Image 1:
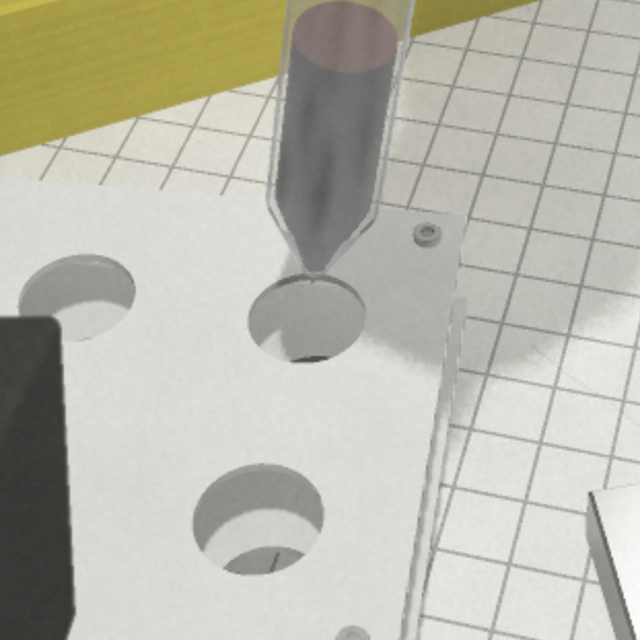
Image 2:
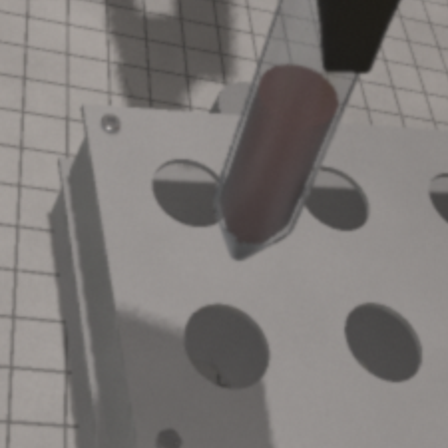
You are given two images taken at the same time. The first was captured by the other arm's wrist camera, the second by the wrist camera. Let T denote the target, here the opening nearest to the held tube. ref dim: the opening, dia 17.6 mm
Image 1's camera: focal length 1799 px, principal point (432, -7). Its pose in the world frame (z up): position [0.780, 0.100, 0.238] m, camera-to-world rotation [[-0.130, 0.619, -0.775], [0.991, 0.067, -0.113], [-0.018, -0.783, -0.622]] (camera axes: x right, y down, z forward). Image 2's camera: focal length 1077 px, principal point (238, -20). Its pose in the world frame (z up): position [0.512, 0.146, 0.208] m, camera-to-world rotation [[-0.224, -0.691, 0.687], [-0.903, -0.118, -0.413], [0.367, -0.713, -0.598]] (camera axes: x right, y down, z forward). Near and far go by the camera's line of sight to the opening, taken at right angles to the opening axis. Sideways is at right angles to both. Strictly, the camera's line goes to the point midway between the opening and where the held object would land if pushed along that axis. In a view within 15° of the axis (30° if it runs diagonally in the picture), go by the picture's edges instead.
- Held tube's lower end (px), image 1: (313, 267)
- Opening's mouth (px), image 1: (306, 317)
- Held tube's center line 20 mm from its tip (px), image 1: (327, 167)
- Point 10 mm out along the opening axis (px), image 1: (302, 271)
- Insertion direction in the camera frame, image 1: [0.02, 0.78, 0.62]
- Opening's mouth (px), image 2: (227, 345)
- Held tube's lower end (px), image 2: (238, 252)
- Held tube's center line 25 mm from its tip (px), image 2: (270, 167)
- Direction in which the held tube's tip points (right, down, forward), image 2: [-0.22, 0.74, 0.64]
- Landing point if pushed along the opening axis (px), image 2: (201, 308)
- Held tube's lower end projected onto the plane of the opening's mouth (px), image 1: (321, 360)
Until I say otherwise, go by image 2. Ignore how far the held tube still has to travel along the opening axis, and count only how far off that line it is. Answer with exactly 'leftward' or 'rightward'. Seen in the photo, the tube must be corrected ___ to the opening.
rightward
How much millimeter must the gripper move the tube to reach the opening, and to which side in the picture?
7.9 mm to the right
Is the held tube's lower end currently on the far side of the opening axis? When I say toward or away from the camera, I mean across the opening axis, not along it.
Yes
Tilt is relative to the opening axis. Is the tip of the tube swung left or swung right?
It's swung right.
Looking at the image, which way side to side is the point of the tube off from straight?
Right
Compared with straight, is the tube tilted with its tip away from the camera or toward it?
It's tilted with its tip away from the camera.
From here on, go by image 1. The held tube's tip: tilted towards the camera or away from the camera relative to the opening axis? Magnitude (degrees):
3 degrees away
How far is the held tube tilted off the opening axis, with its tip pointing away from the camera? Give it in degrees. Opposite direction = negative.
3
